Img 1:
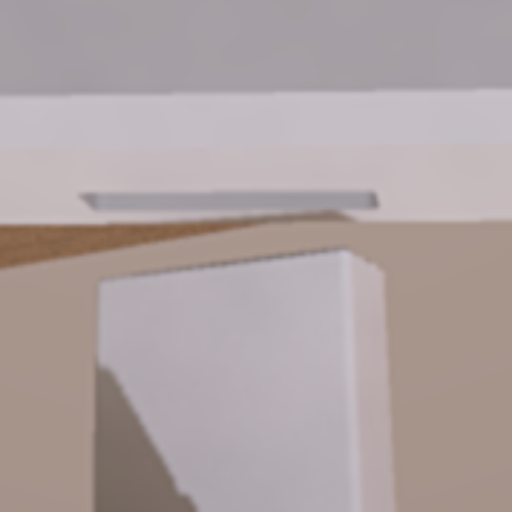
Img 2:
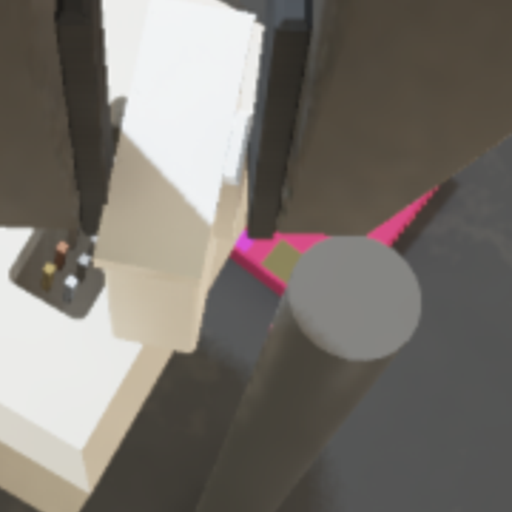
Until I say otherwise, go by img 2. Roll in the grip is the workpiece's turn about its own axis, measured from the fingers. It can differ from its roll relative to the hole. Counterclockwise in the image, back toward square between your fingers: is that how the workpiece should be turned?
Yes

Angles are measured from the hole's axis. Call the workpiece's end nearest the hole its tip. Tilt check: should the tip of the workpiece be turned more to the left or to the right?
left

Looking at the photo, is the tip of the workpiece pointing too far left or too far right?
It's pointing too far right.

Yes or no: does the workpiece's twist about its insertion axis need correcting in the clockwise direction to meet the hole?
Yes

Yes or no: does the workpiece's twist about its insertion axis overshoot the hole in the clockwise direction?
No

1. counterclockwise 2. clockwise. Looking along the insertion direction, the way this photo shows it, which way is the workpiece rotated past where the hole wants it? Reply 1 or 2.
1

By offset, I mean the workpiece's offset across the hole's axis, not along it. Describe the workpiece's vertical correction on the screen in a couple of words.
Move it up

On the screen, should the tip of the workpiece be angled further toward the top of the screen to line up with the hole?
Yes

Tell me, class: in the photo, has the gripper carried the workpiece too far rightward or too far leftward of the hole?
It has carried it too far rightward.

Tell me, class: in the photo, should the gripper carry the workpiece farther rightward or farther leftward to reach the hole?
It should carry it farther leftward.

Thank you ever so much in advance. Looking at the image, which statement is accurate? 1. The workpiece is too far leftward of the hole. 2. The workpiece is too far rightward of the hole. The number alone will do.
2
